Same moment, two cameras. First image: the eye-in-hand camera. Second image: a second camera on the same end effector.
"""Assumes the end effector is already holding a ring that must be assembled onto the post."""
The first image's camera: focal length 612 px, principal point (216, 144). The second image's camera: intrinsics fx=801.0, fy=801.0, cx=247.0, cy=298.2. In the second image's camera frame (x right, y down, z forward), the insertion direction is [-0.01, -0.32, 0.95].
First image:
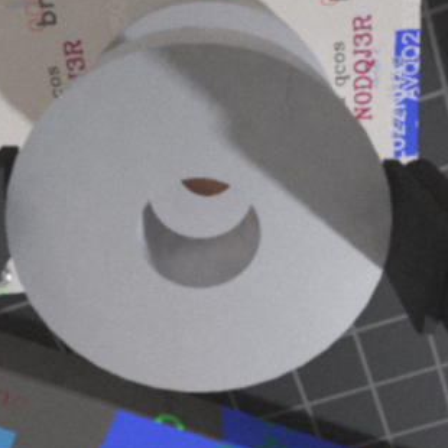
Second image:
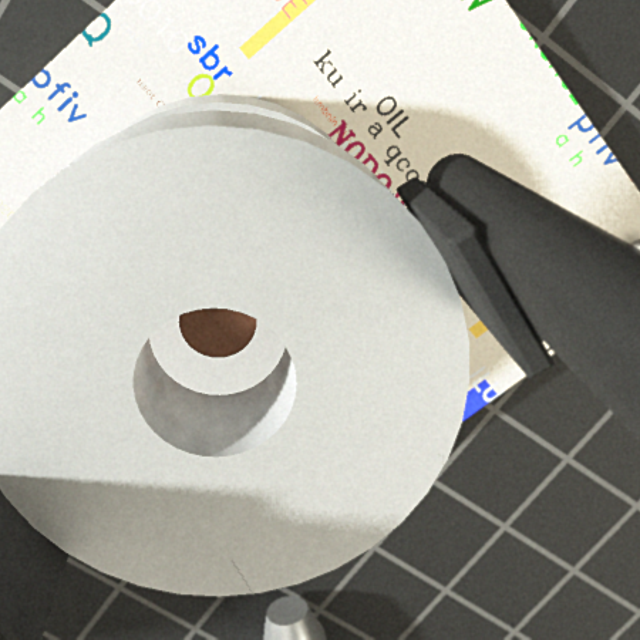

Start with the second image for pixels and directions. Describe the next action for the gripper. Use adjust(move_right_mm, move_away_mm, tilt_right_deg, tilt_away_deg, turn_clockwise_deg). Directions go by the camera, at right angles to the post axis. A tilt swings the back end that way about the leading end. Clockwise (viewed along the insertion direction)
adjust(-0.1, 1.3, 0, 0, 0)
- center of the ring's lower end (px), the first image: (200, 190)
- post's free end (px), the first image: (207, 169)
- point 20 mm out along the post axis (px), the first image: (206, 222)
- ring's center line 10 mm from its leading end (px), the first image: (199, 219)
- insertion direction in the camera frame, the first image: [-0.01, -0.32, 0.95]
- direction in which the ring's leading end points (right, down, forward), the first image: [-0.01, -0.32, 0.95]
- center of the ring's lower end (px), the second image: (218, 331)
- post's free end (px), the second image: (217, 321)
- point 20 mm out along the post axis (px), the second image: (213, 390)
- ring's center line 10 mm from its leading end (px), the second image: (215, 366)
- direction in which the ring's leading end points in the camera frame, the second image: [-0.01, -0.32, 0.95]
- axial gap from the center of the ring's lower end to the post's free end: 6.9 mm
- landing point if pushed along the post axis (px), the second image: (219, 311)
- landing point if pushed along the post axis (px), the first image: (201, 174)

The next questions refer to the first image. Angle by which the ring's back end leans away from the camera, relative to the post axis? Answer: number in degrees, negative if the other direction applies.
0

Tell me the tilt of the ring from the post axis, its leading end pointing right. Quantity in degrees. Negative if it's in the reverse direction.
0
